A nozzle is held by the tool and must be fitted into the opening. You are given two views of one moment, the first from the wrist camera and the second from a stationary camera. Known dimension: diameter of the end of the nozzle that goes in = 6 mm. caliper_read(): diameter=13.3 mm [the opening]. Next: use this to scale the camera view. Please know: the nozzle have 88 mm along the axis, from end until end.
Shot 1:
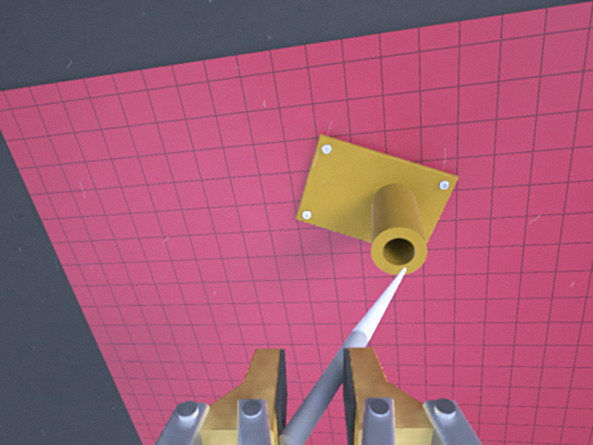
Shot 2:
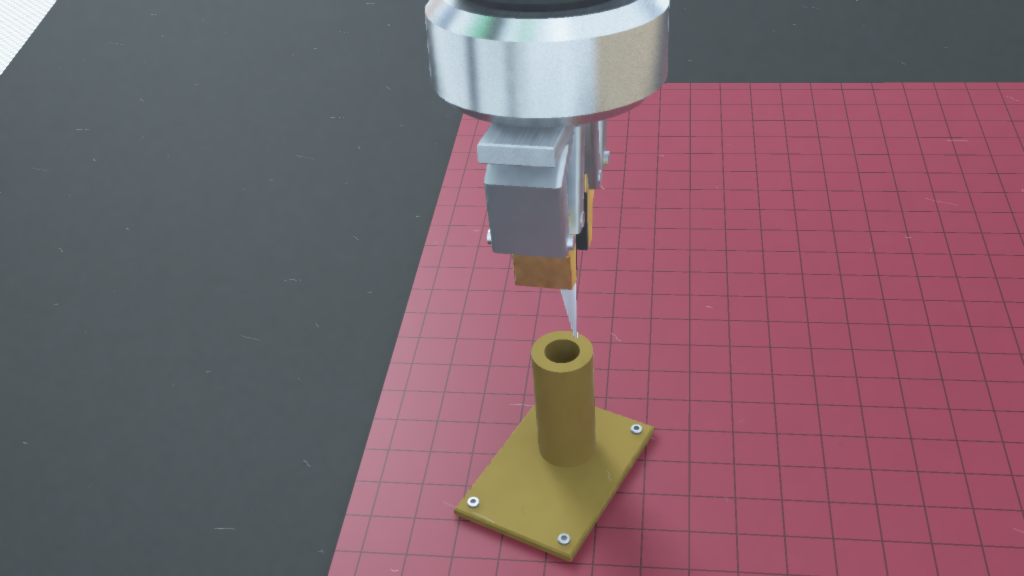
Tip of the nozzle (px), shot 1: [404, 269]
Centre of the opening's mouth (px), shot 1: [398, 251]
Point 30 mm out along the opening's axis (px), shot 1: [403, 294]
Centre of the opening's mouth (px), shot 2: [562, 351]
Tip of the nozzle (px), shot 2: [575, 337]
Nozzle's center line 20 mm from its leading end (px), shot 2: [571, 312]
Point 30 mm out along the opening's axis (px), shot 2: [558, 288]
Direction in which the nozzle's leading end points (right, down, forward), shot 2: [0.12, 0.48, 0.87]
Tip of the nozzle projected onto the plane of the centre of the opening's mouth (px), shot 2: [576, 348]
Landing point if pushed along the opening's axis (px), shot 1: [403, 262]
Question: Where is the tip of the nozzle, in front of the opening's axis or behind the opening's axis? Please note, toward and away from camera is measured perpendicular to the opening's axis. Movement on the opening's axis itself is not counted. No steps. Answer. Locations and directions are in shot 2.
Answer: Behind
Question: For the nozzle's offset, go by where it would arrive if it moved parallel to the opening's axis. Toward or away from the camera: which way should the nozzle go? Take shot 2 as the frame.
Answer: Toward the camera
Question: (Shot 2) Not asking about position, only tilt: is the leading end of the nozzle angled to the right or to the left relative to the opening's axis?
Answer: Right
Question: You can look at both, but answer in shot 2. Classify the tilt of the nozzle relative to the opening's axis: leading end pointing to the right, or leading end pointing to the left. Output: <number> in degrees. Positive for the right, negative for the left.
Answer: 3
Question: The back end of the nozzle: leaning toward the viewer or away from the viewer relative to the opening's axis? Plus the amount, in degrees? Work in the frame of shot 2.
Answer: Toward, 22 degrees
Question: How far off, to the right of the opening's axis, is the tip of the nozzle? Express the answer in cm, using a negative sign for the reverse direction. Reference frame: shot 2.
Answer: 0.53
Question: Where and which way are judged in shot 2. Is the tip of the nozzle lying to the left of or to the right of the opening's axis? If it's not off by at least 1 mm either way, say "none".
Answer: Right
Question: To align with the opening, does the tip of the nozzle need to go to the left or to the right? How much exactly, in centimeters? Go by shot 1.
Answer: Left, 0.16 cm
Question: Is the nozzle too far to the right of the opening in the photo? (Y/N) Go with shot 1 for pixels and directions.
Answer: Y
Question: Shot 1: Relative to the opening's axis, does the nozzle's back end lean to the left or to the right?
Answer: Left
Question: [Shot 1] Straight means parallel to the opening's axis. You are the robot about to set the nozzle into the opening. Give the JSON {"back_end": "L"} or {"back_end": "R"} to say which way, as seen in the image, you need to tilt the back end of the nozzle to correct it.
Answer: {"back_end": "R"}
